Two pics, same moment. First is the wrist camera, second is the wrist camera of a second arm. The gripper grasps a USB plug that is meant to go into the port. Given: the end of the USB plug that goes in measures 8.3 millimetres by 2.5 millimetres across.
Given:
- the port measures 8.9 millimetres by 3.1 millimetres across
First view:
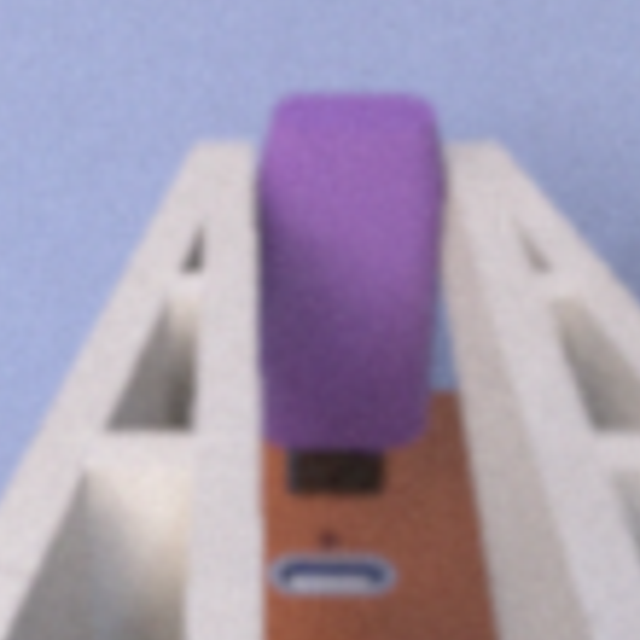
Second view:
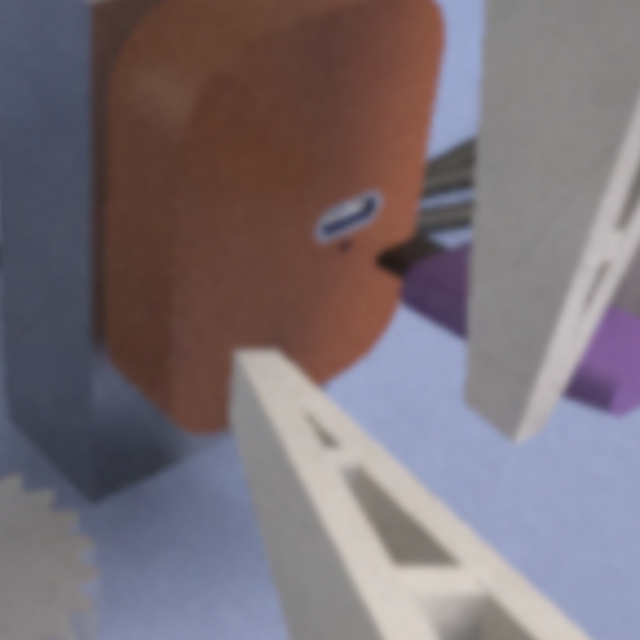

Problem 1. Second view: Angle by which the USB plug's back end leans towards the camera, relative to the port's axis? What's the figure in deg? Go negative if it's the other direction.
4

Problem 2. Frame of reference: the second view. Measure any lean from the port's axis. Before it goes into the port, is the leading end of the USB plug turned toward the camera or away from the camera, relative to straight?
away

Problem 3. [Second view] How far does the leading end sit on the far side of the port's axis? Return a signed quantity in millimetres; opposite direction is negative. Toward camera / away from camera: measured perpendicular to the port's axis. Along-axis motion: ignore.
0.0

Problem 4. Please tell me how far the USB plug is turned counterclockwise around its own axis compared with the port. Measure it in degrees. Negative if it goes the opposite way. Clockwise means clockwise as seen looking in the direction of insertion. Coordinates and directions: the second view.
0

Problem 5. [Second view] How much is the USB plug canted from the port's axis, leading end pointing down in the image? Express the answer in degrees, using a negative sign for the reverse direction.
4
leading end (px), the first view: (334, 489)
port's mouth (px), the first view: (331, 574)
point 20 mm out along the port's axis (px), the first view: (338, 379)
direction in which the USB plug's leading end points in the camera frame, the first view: [-0.01, 0.81, 0.59]
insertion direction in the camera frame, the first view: [0.00, 0.86, 0.51]
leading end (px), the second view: (399, 249)
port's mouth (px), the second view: (348, 216)
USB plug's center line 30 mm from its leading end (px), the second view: (597, 356)
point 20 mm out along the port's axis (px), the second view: (465, 293)
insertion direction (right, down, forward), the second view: [-0.52, -0.54, 0.66]
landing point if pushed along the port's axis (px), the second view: (348, 216)
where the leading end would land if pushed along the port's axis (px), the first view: (331, 574)
